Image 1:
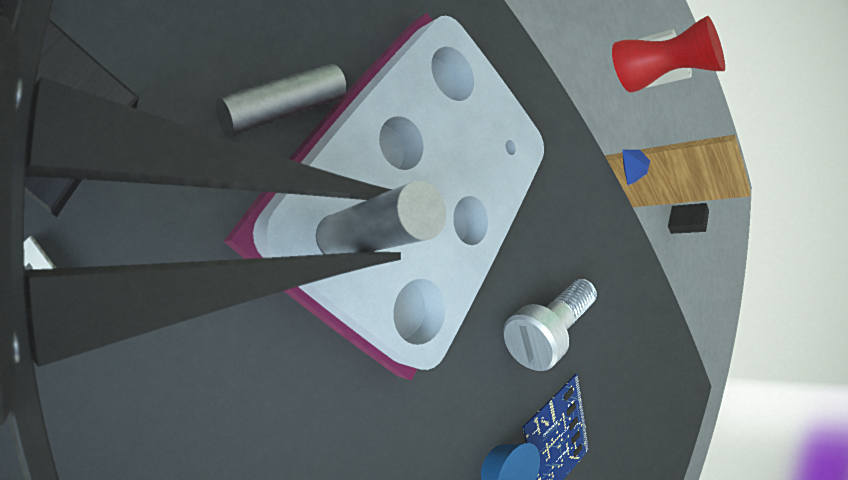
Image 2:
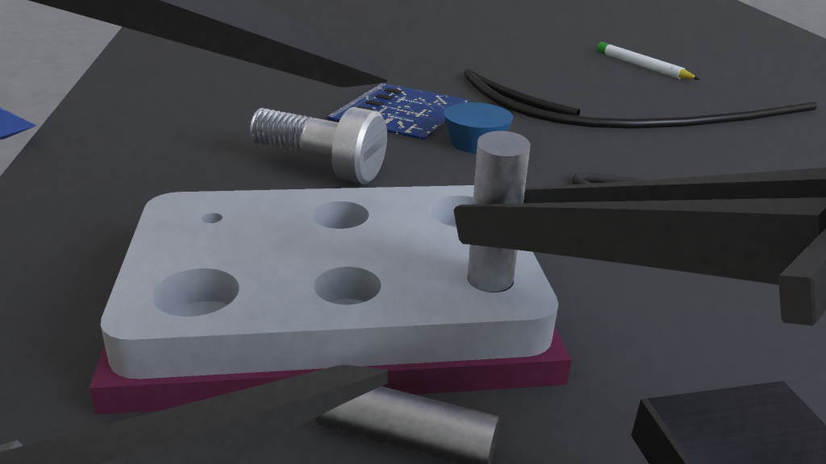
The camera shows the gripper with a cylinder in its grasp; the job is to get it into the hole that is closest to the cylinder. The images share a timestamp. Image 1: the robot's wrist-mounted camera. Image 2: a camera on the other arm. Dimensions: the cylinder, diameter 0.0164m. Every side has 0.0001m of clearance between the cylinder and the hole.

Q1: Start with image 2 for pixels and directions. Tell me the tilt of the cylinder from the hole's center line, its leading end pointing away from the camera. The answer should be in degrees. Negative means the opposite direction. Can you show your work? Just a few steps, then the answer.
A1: Leading end at [490, 276]
50 mm back along its center line: [502, 153]
If it were straight, that would be at [505, 146]
The difference has a component of 6.2 px closer to the camera
At about 1.24 px/mm, that's 6.2 / 1.24 = 5.0 mm
Its rear end leans asin(5.0 / 50) = 6° that way, so its leading end points farther from the camera
Final answer: 6

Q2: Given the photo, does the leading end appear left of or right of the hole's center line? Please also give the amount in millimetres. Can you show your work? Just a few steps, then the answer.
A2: Leading end at [490, 276], hole at [490, 279]
Gap along the axis ≈ 1.0 mm
Pushed straight in, it lands at [490, 279]
Its miss has a component of 0.2 px left
Scale that way ≈ 2.83 px/mm
Offset = 0.2 / 2.83 = 0.1 mm
Final answer: left, 0.1 mm

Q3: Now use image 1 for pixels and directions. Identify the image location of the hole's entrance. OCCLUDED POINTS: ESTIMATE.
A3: [335, 236]

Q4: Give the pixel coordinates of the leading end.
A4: [337, 236]

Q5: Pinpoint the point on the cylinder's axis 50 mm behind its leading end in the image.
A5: [415, 212]

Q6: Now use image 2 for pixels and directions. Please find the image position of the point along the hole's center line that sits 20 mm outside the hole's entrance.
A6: [496, 230]

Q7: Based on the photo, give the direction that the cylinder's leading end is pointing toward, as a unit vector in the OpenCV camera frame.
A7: [-0.01, 0.81, 0.58]

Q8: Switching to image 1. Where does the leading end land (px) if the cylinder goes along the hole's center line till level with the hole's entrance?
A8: [335, 236]

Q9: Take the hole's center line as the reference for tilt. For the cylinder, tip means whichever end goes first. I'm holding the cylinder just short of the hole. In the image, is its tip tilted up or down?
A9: Down
